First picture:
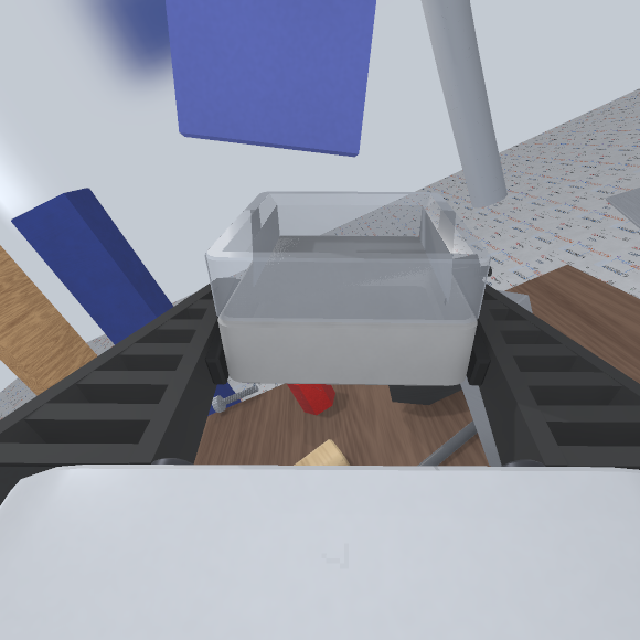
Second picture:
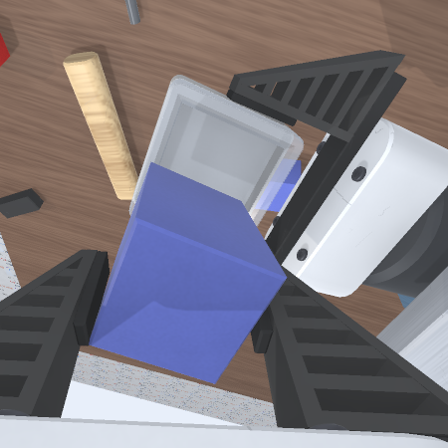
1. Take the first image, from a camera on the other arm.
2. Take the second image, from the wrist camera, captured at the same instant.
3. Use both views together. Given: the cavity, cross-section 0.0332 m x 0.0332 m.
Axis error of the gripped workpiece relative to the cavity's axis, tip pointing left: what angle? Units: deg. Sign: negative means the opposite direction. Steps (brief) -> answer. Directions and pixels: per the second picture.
Tip at (177, 225)
30 mm back along its center line: (179, 271)
If it were straight, that would be at (176, 283)
The difference has a component of 4.1 px right
At about 4.38 px/mm, that's 4.1 / 4.38 = 0.9 mm
Its back end leans asin(0.9 / 30) = 2° that way, so its tip points left
=> 2

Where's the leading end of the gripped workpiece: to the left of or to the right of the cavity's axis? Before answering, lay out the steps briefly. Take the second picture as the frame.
Tip at (177, 225), cavity at (211, 181)
Gap along the axis ≈ 12.5 mm
Pushed straight in, it lands at (177, 208)
Its miss has a component of 35.2 px left
Scale that way ≈ 3.13 px/mm
Offset = 35.2 / 3.13 = 11.2 mm
=> Left

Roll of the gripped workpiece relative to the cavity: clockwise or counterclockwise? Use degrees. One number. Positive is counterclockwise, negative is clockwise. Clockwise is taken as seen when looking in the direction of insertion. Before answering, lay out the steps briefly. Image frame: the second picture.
Across its tip, its midline runs from (135, 208) to (217, 241)
Matched to the cavity, that would run from (135, 209) to (217, 240)
So it's rolled about 1° clockwise
=> -1

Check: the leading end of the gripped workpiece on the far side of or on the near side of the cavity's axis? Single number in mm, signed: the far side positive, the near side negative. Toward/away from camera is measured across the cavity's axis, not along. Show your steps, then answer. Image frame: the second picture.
The second picture: tip at (177, 225), cavity at (211, 181)
The first picture: tip at (285, 139), cavity at (348, 216)
Let g be the gap along the axis, d the offset away from the second picture's camera, and s the offset to the right in the second picture
s ≈ -11.2 mm
In the second picture it looks 9.7 mm out along the axis: 0.34 g + 0.93 d + 0.14 s = 9.7
In the first picture it looks 13.8 mm out along the axis: 0.96 g - 0.13 d - 0.24 s = 13.8
Solving: g = 12.6 mm, d = 7.5 mm
=> 7.5

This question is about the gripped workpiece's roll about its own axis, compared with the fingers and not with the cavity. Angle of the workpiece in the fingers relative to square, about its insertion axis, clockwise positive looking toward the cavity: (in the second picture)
+21°

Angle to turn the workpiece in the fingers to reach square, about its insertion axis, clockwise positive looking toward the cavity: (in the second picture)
-21°
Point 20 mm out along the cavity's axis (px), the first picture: (349, 92)
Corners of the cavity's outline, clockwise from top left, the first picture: (276, 195), (423, 196), (457, 248), (238, 247)
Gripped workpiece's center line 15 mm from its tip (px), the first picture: (287, 40)
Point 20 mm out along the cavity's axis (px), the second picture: (216, 207)
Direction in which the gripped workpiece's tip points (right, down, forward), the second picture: [0.00, -0.52, 0.86]
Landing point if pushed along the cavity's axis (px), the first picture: (290, 207)
